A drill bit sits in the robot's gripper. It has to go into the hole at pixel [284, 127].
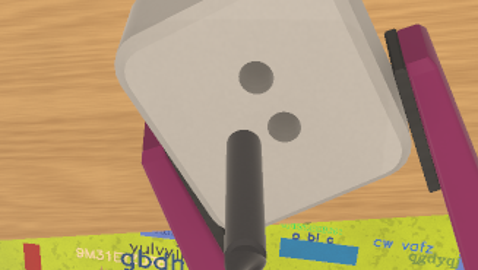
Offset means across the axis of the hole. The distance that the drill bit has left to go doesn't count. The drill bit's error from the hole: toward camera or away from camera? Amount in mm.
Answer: Toward camera, 8 mm.
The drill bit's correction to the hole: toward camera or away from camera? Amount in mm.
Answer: Away from camera, 8 mm.
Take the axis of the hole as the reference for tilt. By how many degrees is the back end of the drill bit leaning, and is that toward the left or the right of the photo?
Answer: 2.5°, toward the right.
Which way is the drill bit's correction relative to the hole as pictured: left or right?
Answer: Right
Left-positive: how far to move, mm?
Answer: -6 mm
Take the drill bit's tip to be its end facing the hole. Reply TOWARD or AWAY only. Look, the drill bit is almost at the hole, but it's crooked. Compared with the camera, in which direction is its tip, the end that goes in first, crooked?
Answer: AWAY
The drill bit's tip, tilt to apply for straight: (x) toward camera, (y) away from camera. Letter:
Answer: x
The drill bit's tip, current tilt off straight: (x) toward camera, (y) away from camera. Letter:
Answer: y
